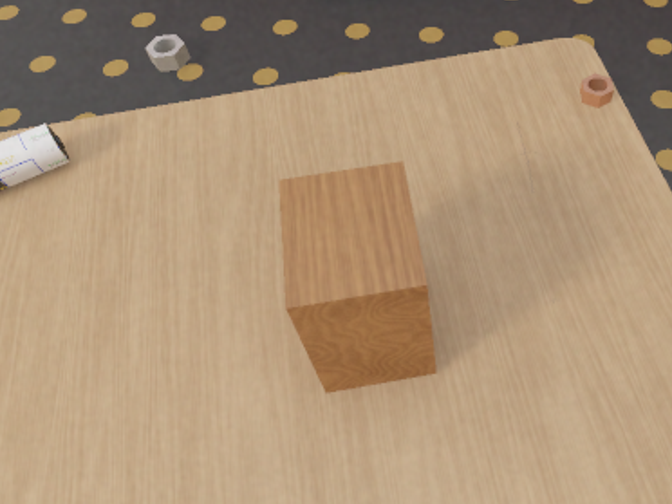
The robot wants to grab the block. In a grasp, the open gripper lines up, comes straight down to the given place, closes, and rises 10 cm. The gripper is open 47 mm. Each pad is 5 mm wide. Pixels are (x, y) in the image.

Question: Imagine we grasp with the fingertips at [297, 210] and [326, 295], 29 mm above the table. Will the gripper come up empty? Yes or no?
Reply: Yes
